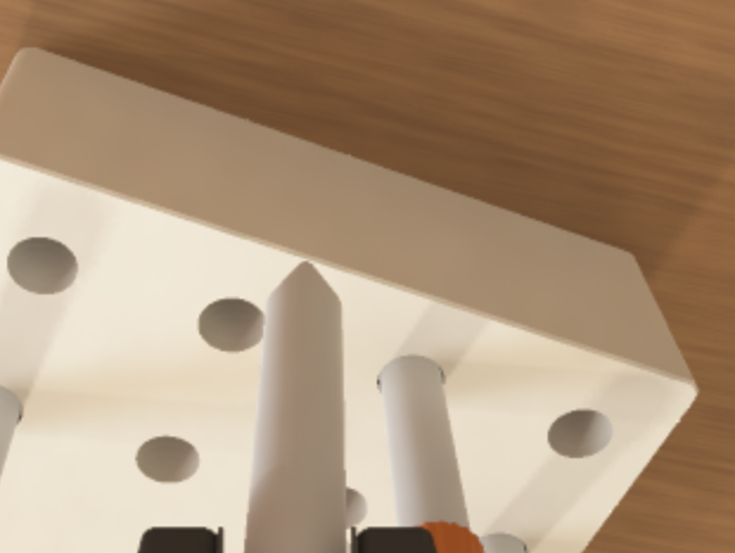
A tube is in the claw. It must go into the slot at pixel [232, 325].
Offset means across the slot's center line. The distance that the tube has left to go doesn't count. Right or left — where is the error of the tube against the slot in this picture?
Right
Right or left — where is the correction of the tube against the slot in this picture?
Left
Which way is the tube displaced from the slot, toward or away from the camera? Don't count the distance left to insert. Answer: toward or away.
toward
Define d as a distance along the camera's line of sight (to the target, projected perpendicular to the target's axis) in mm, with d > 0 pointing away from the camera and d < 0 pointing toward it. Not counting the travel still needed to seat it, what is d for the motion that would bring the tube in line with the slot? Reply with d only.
25.9
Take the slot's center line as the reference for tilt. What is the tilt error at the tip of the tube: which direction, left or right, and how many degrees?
Right, 2°
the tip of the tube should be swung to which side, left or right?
left
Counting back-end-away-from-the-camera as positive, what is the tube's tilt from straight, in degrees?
-2 degrees
